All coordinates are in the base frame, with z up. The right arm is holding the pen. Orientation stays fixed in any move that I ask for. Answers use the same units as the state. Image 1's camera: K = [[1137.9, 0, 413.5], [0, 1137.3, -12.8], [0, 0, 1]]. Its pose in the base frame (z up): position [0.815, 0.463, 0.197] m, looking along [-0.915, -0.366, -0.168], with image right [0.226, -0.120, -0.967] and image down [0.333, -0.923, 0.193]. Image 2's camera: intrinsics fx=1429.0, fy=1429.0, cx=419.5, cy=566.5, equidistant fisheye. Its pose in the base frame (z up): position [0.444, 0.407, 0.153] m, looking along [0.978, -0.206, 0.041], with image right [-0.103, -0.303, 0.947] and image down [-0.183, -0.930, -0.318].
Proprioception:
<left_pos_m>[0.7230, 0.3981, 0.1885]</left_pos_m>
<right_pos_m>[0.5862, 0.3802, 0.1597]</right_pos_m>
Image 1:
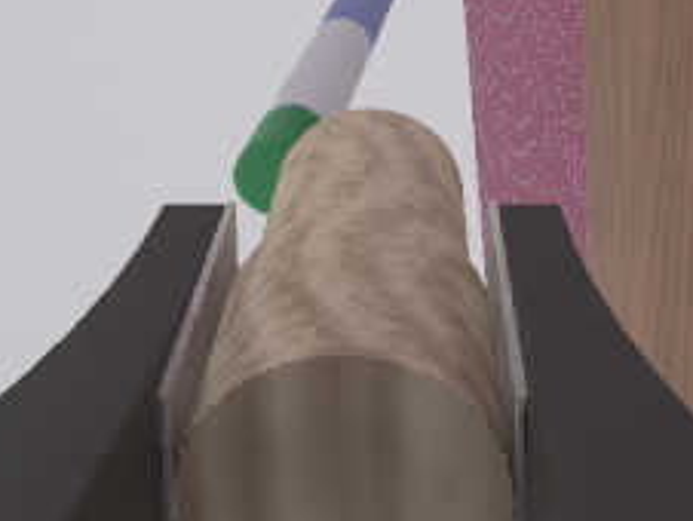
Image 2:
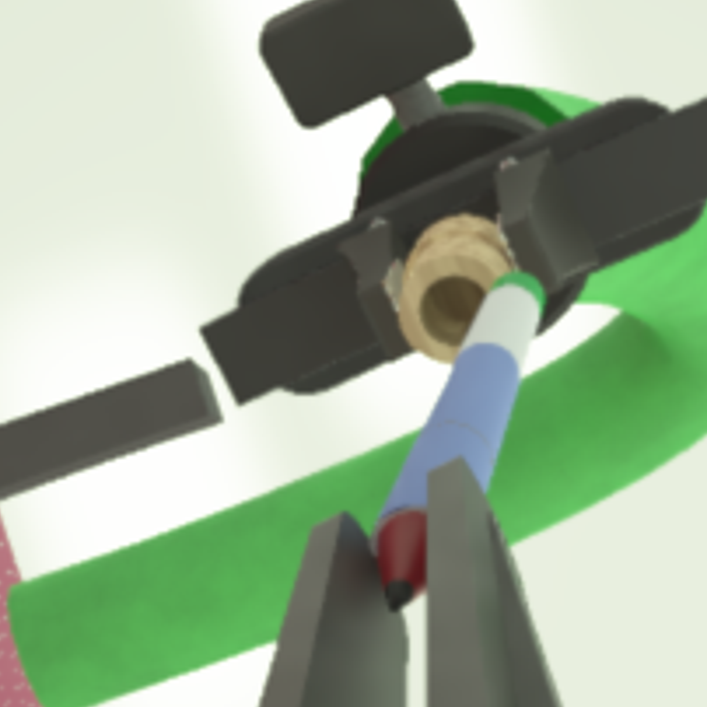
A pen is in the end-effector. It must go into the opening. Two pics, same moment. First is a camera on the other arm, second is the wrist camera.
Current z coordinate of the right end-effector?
0.1597 m
